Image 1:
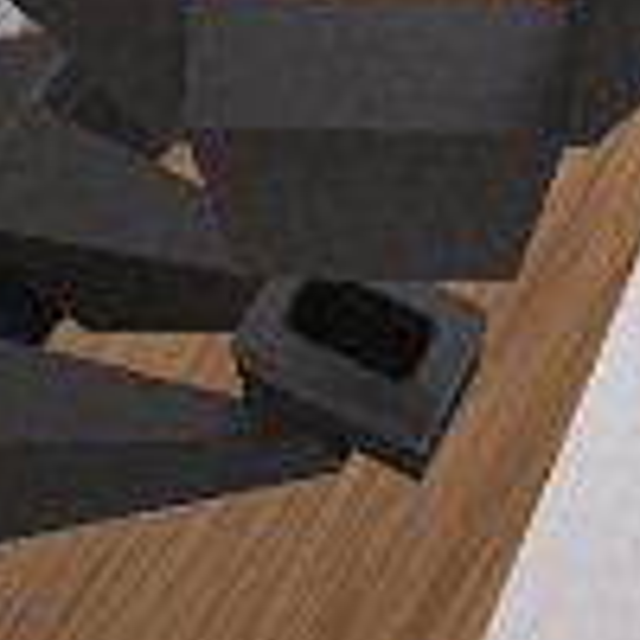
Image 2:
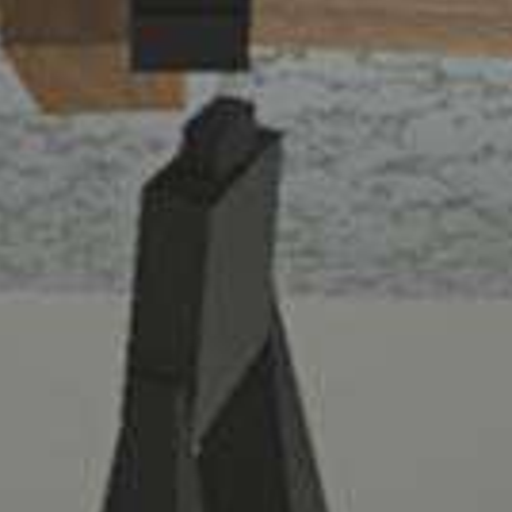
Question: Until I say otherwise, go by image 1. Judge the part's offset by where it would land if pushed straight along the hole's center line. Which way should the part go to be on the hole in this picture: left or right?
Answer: left
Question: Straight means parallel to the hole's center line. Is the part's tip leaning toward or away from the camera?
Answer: It's leaning away from the camera.
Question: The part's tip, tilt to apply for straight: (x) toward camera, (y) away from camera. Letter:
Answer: x
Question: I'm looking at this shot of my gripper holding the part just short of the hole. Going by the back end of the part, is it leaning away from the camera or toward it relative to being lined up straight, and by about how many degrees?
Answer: Toward the camera, 4.5°
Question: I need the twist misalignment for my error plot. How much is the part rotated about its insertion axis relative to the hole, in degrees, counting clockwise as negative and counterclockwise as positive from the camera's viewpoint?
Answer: 25.7°
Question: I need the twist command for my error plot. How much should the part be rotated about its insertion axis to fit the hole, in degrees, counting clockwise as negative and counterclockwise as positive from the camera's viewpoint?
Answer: -25.7°
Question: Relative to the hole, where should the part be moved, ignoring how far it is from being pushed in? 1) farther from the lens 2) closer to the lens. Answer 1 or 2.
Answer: 2
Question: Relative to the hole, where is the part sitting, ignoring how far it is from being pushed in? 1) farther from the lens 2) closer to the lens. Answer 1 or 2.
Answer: 1
